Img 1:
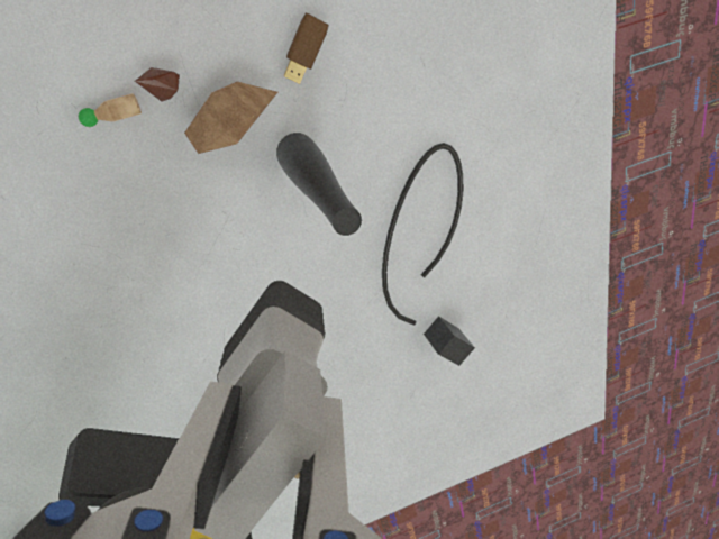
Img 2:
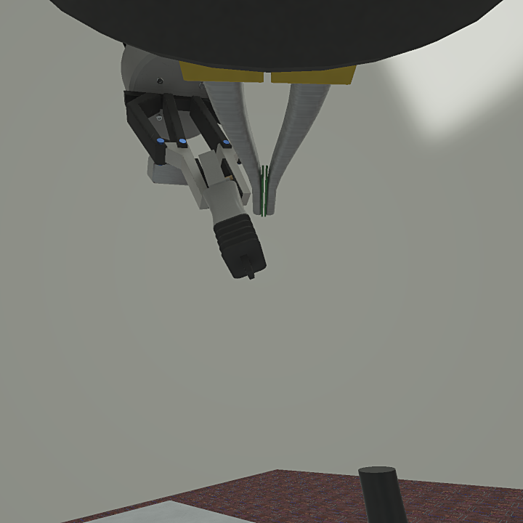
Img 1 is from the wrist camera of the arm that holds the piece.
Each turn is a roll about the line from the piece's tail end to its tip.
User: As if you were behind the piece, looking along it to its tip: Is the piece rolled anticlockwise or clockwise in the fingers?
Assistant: clockwise

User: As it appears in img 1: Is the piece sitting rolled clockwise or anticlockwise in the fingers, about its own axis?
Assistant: clockwise

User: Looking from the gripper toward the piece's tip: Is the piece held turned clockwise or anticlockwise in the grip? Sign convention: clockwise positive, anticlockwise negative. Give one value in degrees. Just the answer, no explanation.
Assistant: 26.7

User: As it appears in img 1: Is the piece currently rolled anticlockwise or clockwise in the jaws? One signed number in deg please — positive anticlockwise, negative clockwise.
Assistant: -26.7
